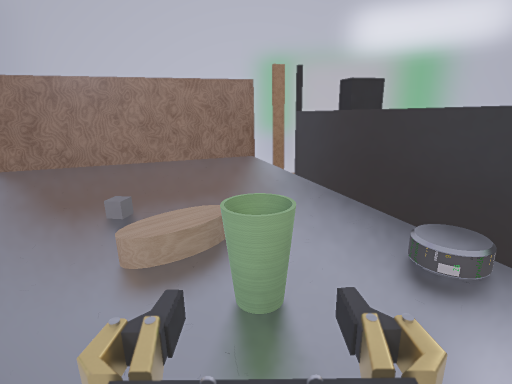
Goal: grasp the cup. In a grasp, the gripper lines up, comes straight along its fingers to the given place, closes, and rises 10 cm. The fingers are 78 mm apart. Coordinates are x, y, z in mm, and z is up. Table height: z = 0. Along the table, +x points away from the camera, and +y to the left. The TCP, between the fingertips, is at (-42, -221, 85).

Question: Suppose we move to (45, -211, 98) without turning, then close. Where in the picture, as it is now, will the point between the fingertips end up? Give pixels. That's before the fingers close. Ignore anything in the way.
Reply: (245, 220)

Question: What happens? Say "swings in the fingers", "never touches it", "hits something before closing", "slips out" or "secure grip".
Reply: never touches it
